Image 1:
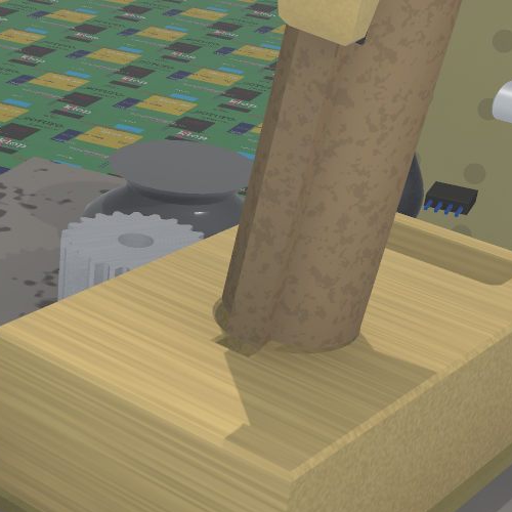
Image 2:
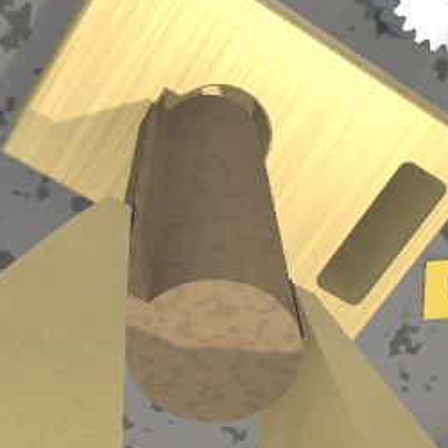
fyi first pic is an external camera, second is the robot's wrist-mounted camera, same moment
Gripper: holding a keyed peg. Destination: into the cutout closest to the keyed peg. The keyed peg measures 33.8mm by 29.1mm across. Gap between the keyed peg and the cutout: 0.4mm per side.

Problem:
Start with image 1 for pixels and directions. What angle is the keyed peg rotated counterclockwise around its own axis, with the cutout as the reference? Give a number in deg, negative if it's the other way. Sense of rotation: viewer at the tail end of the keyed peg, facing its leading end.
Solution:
4
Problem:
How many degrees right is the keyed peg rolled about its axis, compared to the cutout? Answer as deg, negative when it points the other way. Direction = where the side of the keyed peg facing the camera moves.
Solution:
4
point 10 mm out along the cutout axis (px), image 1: [292, 275]
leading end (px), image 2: [207, 144]
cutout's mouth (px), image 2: [217, 138]
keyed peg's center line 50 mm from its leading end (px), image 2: [210, 234]
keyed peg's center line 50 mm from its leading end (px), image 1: [353, 79]
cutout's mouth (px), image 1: [286, 318]
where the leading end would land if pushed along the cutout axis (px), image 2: [206, 140]
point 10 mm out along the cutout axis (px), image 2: [220, 148]
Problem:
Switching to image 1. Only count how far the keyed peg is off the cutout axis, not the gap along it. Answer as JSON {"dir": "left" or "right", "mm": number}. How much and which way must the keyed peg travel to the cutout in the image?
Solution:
{"dir": "left", "mm": 1}
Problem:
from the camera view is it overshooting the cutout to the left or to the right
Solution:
to the right
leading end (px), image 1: [291, 309]
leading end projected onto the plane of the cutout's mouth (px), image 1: [288, 324]
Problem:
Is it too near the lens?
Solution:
Yes
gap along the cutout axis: 4 mm
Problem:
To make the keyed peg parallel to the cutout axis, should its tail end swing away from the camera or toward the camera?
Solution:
away
